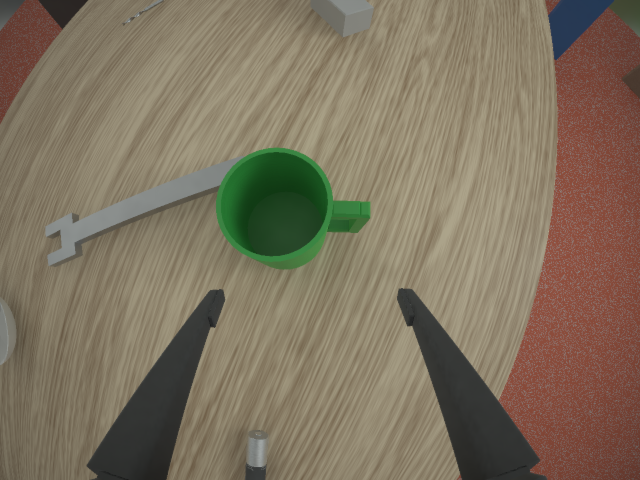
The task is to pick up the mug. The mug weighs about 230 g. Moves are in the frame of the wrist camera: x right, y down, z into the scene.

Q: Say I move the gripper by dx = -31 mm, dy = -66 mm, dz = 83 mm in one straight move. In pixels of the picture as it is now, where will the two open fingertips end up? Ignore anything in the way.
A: (220, 188) and (329, 187)

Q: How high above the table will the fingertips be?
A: 69 mm

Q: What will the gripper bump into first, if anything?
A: The mug

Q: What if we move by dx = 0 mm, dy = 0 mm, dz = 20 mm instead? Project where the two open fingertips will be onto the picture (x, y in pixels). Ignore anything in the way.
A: (235, 288) and (388, 287)

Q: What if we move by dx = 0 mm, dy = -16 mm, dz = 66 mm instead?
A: (253, 254) and (374, 254)
